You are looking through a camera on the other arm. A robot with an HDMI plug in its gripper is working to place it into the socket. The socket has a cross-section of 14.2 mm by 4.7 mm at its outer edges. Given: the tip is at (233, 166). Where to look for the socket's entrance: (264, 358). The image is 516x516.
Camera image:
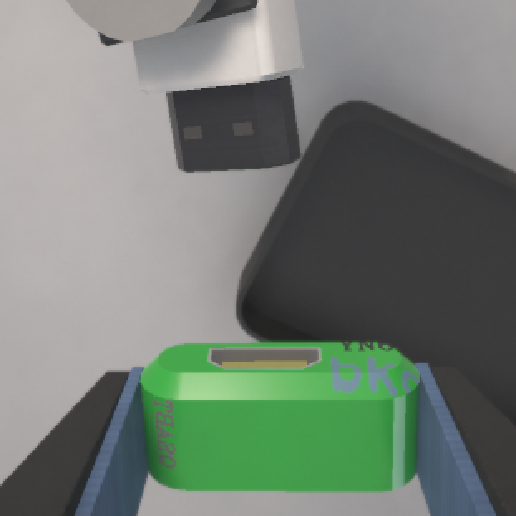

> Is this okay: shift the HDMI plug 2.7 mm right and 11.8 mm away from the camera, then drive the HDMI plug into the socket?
Not yet. Tilt the HDMI plug's rear end 6 degrees right and 8 degrees towards the camera, pivoting on its tip. Roll it 26 degrees counterclockwise, as seen from its rear end. Then make that move, and slide it straight in.
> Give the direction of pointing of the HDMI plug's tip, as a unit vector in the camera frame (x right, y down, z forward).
[0.14, 0.98, 0.15]
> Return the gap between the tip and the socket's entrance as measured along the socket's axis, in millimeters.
30.0 mm
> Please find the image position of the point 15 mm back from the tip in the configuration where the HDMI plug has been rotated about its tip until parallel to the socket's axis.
(228, 26)
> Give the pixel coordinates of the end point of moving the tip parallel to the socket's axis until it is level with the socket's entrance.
(244, 410)
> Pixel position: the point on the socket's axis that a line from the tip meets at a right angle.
(257, 137)
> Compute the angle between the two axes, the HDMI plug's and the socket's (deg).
10 degrees
